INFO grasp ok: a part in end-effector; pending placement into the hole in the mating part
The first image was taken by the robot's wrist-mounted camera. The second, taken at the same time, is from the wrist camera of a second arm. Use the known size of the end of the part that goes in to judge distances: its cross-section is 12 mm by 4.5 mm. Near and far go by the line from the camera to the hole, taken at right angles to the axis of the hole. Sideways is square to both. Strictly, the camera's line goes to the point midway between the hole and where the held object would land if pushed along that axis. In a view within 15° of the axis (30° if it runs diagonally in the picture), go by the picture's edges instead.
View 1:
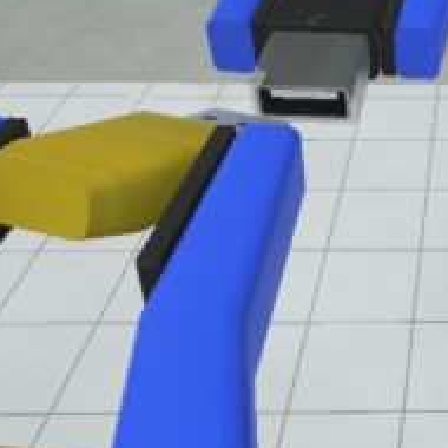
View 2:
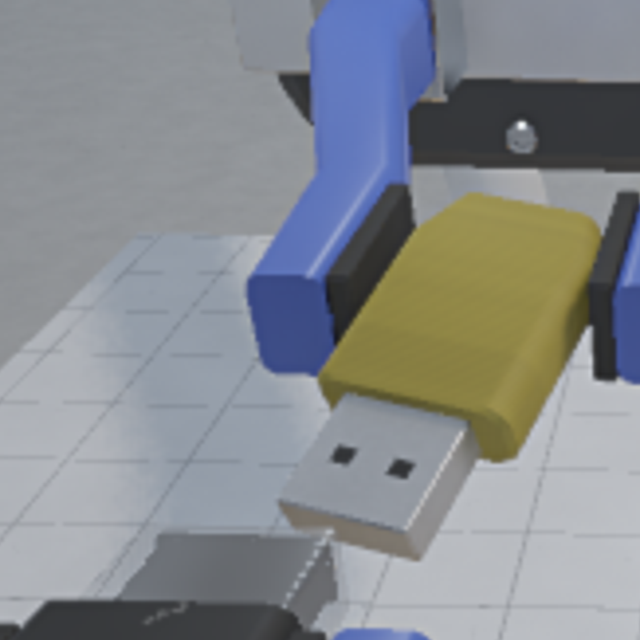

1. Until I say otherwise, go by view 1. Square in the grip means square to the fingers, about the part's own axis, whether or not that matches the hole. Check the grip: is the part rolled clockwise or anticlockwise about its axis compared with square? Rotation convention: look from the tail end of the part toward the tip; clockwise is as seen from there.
Clockwise
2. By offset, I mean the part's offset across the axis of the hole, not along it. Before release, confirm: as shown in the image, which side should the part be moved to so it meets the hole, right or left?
Right
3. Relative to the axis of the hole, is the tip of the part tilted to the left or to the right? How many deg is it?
26° right
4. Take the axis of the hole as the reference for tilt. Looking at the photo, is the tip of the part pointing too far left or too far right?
It's pointing too far right.
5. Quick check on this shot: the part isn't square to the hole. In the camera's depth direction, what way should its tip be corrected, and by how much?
Toward the camera, 19°
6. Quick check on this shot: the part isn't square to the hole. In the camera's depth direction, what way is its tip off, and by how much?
Away from the camera, 19°
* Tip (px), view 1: [251, 130]
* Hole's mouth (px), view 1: [303, 102]
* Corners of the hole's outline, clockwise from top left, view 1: [258, 87], [345, 90], [347, 117], [262, 114]
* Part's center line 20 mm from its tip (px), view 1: [150, 162]
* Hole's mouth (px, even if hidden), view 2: [247, 568]
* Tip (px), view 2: [347, 532]
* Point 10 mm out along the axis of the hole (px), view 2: [290, 507]
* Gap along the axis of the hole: 6.4 mm
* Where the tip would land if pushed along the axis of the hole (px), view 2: [323, 572]
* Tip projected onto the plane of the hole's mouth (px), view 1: [263, 102]
